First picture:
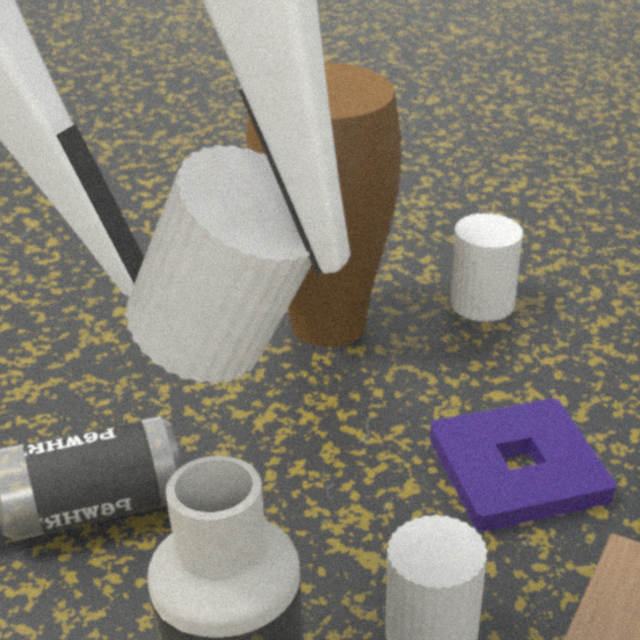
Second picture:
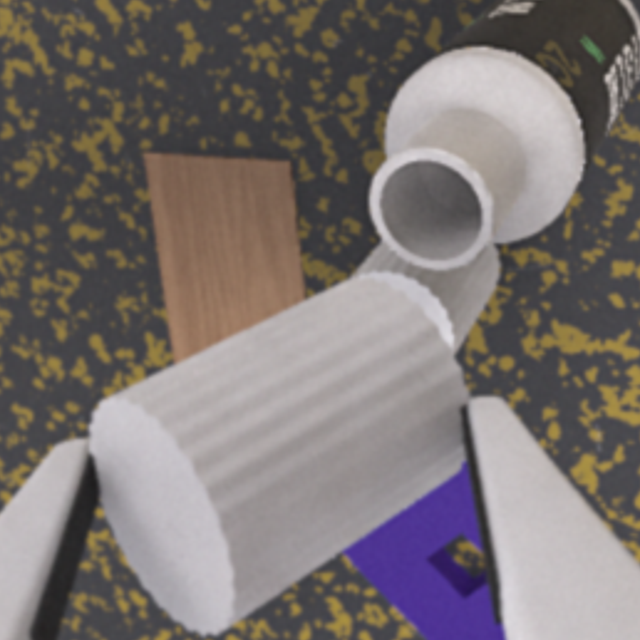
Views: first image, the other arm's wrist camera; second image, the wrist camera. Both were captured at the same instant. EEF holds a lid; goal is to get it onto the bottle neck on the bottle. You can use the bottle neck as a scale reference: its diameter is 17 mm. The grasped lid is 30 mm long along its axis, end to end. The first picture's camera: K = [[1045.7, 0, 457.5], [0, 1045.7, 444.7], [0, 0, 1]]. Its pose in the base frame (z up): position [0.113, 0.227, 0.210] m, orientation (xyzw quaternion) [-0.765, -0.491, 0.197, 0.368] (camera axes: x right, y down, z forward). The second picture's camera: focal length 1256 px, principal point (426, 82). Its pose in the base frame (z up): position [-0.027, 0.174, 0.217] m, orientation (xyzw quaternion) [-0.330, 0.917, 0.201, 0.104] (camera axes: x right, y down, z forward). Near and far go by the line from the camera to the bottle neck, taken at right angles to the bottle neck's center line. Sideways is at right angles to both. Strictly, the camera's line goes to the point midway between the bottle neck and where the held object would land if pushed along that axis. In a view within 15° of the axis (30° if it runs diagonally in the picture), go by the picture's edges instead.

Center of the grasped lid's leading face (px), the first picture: (196, 327)
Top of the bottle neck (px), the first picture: (213, 485)
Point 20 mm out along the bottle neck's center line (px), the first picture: (202, 399)
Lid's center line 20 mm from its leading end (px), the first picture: (233, 247)
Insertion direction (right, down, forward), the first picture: [-0.06, 0.76, 0.65]
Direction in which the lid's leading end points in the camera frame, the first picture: [-0.47, 0.55, 0.69]
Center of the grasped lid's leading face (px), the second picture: (394, 379)
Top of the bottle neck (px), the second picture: (430, 210)
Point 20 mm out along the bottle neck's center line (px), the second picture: (374, 279)
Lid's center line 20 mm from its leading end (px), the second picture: (245, 465)
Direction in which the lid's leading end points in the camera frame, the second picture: [0.71, -0.27, 0.65]
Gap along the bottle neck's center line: 28.8 mm
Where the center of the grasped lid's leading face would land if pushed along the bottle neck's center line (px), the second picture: (471, 264)
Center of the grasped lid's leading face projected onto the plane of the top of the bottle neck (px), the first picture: (211, 454)
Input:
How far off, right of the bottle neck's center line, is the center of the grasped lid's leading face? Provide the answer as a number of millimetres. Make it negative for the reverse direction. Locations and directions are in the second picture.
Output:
8.3
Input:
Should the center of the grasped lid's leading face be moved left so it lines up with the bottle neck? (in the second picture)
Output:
Yes
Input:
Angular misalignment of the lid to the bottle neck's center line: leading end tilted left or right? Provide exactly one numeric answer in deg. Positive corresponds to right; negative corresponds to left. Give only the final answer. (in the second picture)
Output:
20.5
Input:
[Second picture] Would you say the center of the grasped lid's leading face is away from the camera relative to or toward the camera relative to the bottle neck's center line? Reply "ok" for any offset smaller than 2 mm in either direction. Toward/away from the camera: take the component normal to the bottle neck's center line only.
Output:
Away
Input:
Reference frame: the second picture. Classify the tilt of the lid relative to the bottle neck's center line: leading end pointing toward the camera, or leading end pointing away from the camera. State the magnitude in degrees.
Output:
17.1 degrees toward
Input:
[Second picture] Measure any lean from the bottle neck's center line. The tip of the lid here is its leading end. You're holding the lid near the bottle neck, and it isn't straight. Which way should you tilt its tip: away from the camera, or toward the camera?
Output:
away
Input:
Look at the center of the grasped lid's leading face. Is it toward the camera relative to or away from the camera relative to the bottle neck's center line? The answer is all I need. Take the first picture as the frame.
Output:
Away
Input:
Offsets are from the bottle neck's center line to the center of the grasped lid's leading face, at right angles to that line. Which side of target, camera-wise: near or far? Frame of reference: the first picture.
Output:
Far.
